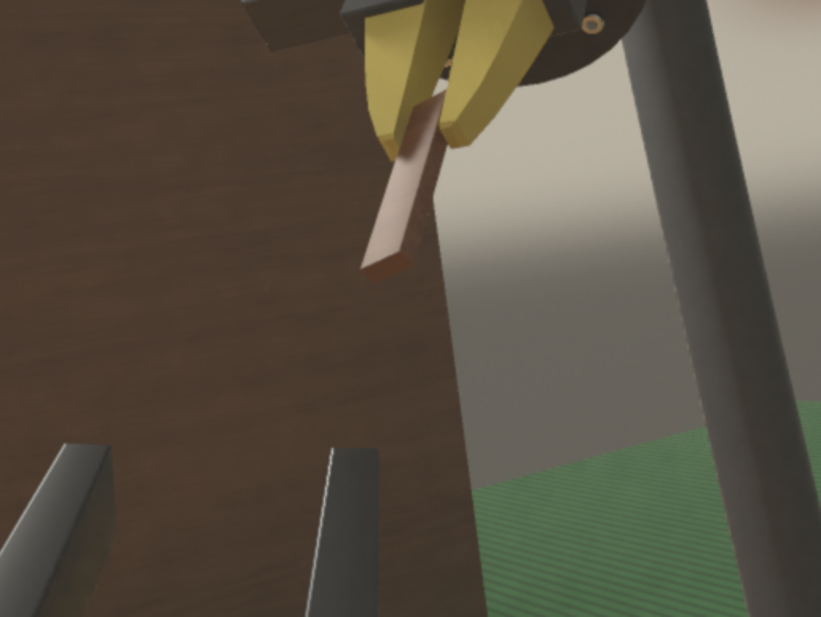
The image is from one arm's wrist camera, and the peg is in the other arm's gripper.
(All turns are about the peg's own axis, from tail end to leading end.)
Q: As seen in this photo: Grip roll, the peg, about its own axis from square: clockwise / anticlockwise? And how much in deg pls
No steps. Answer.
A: anticlockwise, 16°
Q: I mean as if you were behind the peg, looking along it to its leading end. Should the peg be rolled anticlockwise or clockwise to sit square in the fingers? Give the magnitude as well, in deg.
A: anticlockwise, 16°
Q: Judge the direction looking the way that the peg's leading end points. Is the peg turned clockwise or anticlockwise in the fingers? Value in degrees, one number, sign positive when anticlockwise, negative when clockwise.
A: -16
